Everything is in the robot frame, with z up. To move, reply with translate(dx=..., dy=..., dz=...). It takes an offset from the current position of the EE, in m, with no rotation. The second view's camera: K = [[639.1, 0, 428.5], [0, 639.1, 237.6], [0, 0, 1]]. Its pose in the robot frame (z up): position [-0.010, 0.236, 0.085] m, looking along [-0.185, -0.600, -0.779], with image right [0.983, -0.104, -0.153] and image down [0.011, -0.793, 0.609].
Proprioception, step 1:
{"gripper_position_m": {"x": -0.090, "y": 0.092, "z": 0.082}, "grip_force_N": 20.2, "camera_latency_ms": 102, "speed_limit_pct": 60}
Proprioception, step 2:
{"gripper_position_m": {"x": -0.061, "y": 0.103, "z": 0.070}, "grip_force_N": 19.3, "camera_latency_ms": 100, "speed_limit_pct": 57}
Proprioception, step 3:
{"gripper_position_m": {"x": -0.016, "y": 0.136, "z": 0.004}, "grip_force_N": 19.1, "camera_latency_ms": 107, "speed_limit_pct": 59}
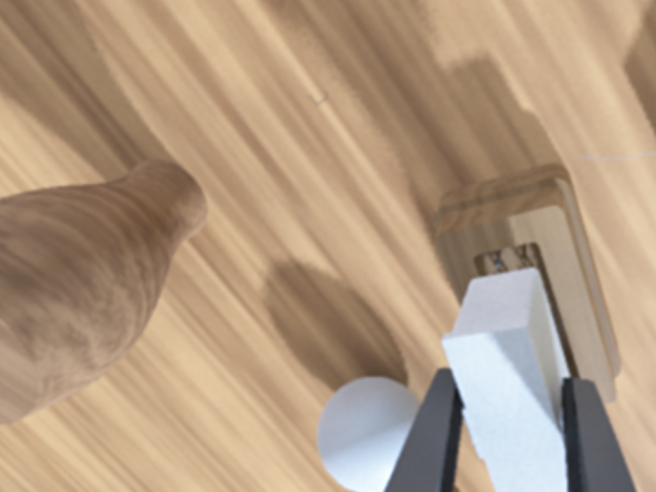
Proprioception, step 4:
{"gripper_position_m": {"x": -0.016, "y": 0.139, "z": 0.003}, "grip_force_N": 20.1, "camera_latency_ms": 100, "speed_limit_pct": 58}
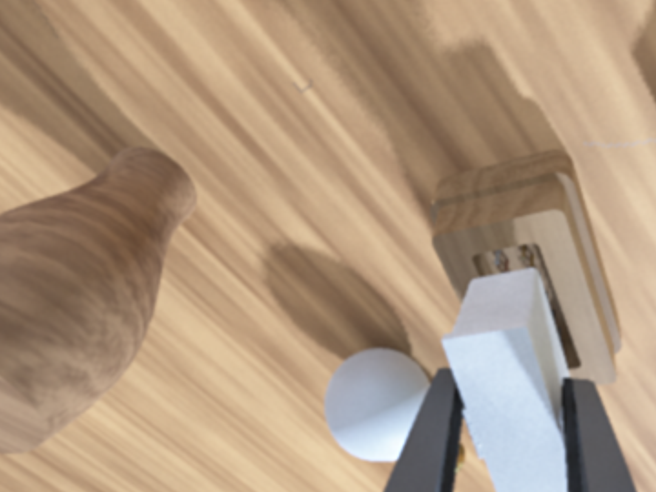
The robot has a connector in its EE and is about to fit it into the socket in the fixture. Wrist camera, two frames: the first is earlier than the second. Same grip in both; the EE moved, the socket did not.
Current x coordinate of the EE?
-0.016 m
